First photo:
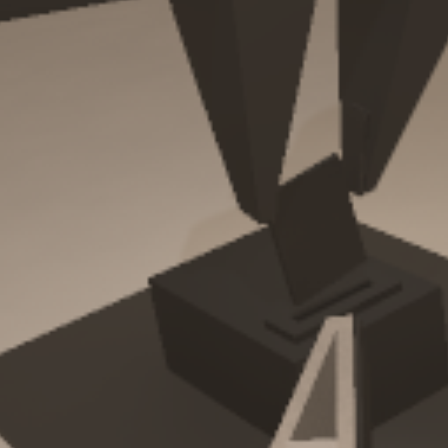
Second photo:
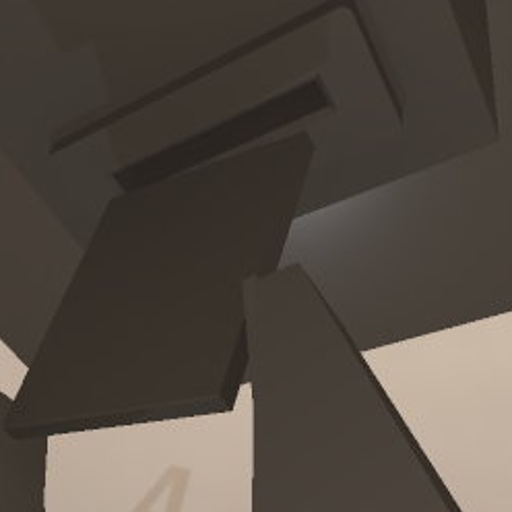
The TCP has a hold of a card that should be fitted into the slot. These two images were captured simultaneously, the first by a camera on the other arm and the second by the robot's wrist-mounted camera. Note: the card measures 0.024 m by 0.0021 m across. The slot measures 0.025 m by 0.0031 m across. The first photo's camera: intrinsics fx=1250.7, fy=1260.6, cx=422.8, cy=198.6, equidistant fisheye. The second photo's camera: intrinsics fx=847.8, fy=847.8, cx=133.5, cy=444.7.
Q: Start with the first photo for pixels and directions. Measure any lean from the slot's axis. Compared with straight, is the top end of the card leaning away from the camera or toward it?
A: Toward

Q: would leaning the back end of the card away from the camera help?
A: yes

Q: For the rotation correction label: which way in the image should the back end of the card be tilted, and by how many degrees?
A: Right, 7°

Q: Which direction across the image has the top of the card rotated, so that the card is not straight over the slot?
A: Left
